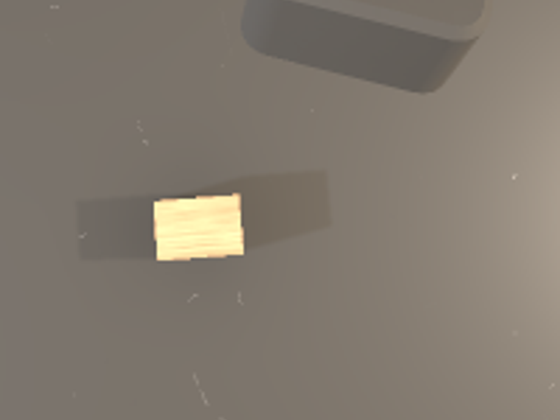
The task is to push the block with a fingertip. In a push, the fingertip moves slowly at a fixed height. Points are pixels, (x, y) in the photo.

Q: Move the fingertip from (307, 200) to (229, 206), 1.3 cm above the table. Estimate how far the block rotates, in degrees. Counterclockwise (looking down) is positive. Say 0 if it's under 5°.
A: 13
